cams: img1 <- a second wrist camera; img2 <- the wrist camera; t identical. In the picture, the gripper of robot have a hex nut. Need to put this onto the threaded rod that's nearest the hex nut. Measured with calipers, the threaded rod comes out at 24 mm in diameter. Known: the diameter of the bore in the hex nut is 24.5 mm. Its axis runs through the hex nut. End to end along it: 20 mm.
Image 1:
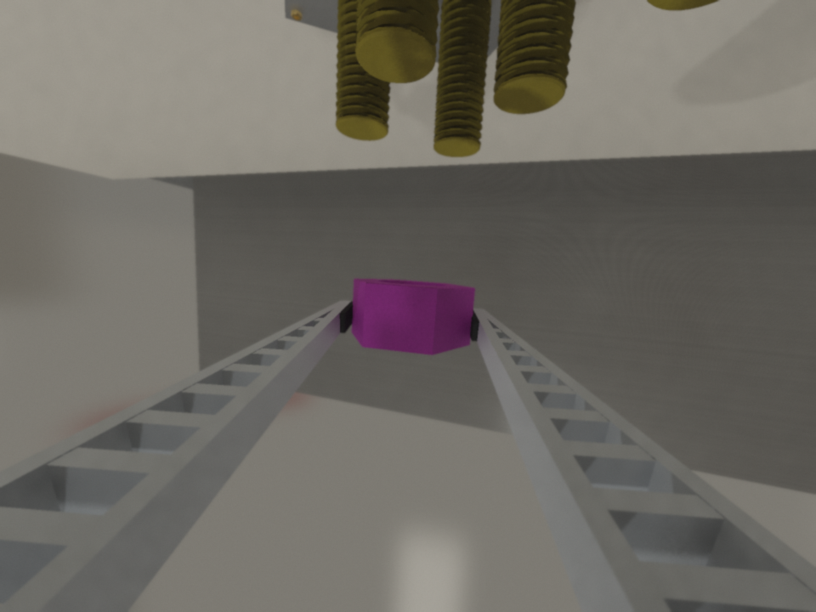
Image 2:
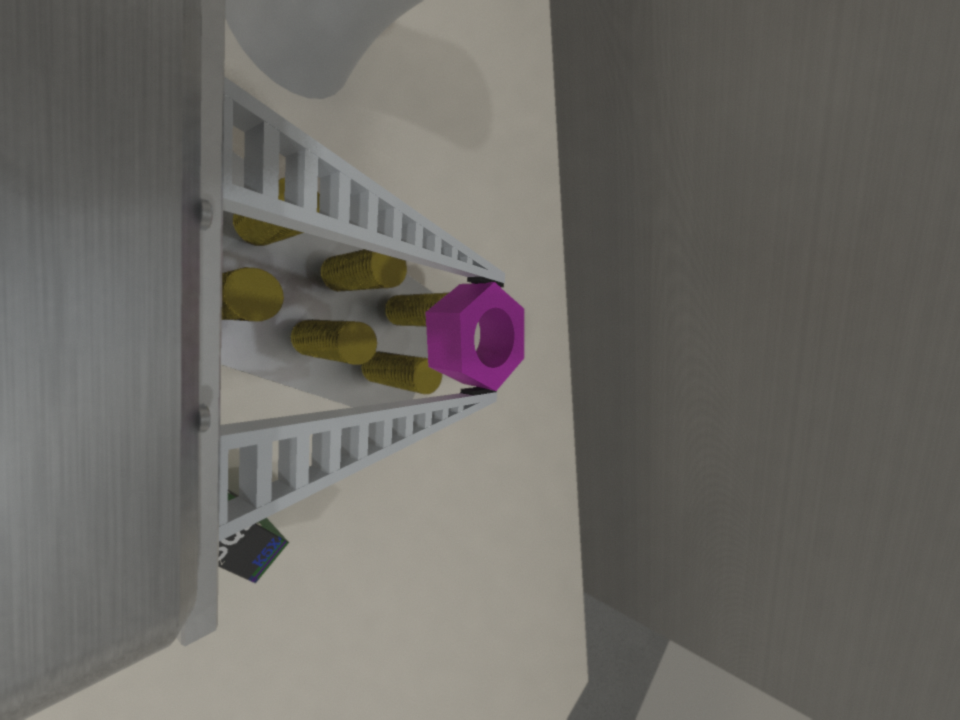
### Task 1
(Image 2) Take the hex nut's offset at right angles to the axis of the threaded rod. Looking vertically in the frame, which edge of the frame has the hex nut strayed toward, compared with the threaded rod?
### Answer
The top edge
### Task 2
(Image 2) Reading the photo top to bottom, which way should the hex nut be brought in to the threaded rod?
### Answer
Toward the bottom
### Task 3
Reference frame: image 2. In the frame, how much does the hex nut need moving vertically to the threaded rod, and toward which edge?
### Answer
8.3 mm, toward the bottom edge
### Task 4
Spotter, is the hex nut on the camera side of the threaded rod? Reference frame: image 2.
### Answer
No
